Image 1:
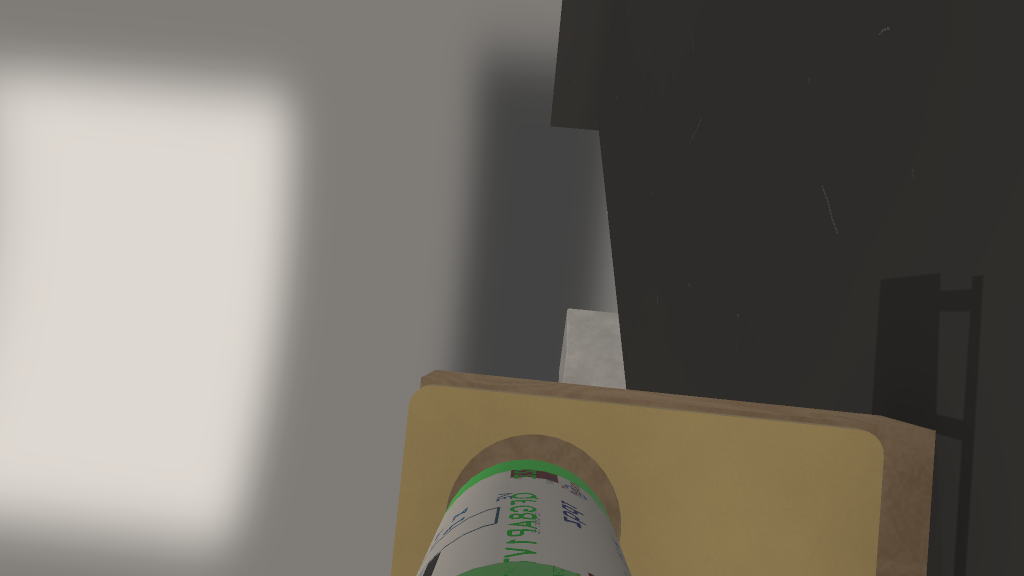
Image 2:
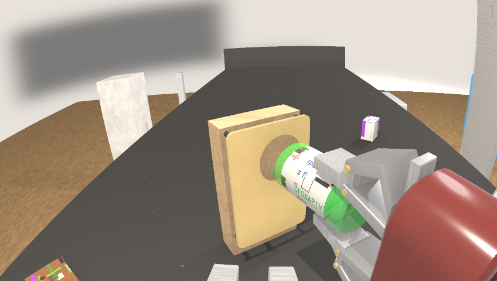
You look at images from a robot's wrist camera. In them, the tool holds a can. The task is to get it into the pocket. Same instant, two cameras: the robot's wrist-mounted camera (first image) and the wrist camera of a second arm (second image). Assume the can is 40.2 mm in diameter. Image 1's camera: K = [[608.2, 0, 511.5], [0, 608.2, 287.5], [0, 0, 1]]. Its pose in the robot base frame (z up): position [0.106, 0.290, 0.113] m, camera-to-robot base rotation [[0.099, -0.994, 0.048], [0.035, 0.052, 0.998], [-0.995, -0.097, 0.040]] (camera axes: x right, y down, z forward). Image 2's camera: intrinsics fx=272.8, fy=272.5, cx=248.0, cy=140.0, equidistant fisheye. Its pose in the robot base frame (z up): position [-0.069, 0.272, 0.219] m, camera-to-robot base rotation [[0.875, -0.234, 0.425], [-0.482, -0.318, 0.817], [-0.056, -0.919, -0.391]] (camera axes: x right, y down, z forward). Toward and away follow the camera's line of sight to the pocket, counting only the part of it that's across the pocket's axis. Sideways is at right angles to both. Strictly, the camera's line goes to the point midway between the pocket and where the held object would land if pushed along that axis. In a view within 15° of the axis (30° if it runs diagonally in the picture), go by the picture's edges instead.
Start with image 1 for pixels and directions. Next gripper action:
It's lined up and straight, so guide it straight in.
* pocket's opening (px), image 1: (532, 523)
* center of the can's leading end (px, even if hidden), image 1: (526, 546)
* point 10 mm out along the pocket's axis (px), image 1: (532, 537)
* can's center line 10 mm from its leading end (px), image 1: (525, 563)
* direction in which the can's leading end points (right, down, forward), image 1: [0.04, 0.05, 1.00]
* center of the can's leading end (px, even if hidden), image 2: (292, 164)
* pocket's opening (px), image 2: (281, 158)
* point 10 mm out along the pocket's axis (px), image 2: (288, 163)
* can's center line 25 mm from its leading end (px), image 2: (312, 176)
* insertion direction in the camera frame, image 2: [-0.48, -0.32, 0.82]
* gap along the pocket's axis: 16.4 mm
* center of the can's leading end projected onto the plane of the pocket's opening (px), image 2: (281, 157)
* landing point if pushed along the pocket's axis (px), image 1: (527, 522)
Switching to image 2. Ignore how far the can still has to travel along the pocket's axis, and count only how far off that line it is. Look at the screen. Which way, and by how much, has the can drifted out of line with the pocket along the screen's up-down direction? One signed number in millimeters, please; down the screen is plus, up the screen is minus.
-1.2 mm
